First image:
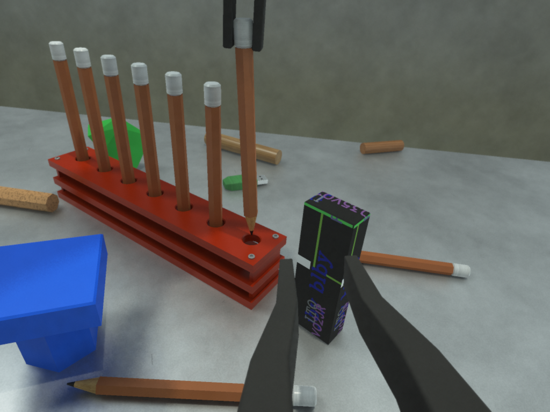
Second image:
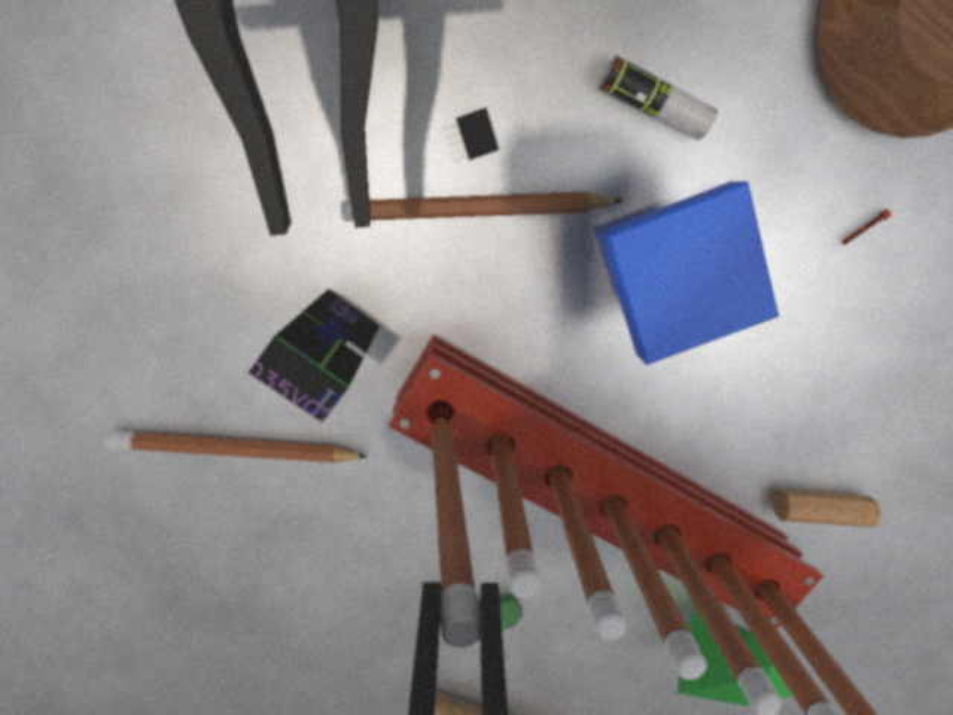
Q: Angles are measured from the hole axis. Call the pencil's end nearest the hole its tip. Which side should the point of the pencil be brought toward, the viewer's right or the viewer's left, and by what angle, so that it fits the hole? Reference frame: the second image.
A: The viewer's right, 4°
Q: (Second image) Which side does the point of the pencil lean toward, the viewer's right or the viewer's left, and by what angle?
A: The viewer's left, 4°
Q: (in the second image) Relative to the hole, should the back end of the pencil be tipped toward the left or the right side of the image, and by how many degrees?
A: Toward the left side, 4 degrees
